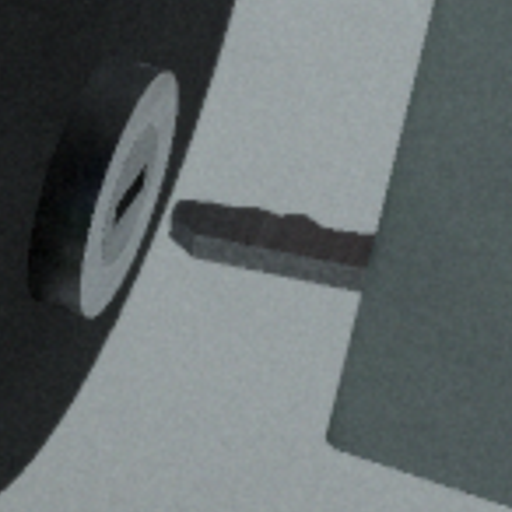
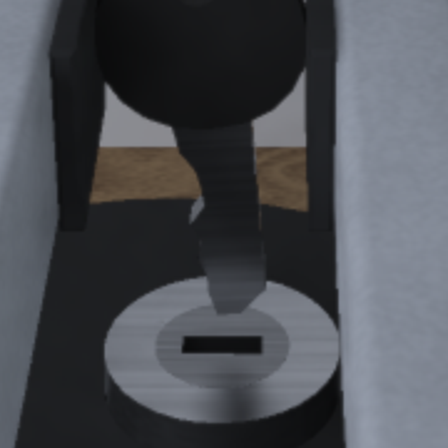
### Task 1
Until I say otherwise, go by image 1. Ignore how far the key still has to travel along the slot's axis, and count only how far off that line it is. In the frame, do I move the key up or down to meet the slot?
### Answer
up

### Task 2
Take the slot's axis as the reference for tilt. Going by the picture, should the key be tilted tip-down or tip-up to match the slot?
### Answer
tip-up

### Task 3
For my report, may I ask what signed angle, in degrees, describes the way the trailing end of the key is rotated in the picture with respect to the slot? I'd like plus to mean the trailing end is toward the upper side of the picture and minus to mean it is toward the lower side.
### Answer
+6°
